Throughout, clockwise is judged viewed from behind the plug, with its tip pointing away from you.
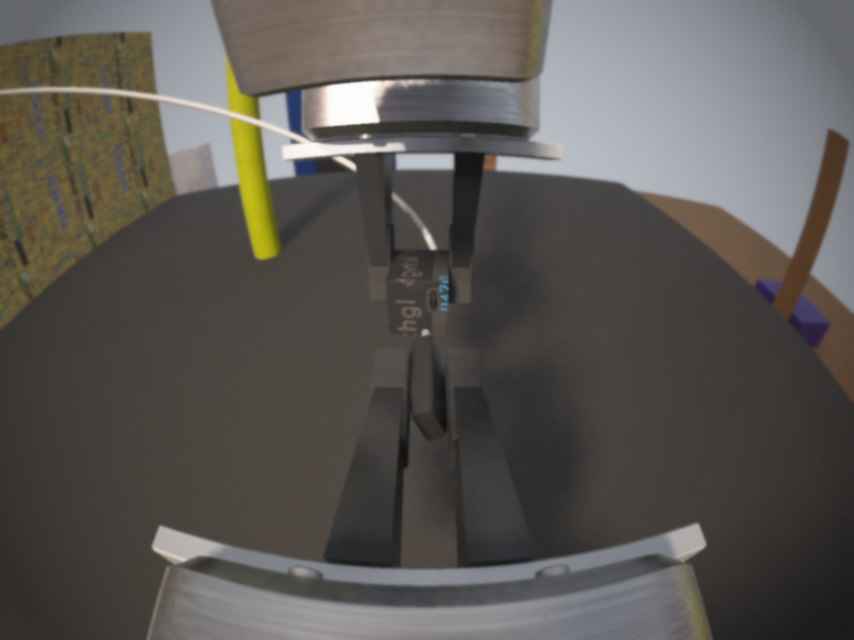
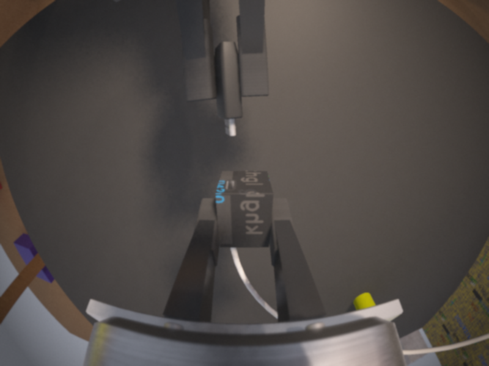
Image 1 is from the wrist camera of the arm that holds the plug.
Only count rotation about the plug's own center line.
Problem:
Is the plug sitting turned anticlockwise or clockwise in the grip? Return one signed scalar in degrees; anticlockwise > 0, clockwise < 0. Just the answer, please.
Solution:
20
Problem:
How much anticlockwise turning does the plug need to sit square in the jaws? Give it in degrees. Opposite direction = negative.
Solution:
-20
